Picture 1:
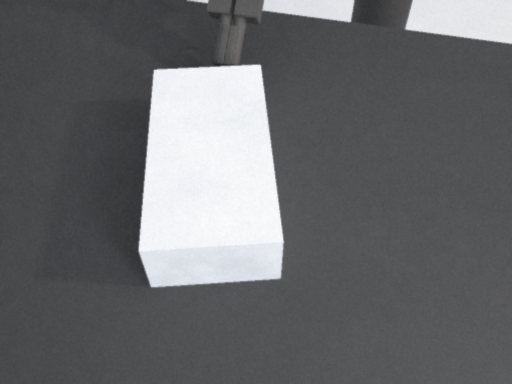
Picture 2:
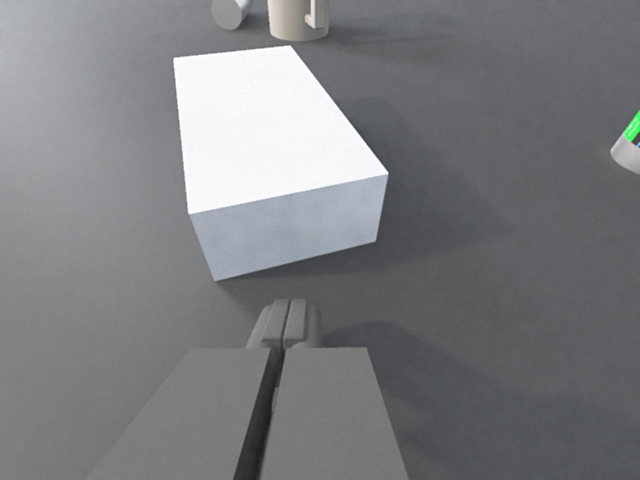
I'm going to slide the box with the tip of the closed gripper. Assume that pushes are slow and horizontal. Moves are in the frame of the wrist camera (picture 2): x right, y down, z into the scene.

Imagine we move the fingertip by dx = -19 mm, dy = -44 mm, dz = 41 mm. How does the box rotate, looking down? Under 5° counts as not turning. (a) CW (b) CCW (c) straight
c

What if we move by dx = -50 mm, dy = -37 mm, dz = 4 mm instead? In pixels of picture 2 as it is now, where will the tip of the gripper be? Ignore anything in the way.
(170, 226)

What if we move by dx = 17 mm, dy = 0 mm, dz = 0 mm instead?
(335, 318)

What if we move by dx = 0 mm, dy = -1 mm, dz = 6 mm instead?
(292, 313)

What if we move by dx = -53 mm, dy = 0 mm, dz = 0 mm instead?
(158, 318)

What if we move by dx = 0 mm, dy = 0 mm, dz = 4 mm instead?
(292, 316)

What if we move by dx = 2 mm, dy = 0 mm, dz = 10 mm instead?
(298, 313)
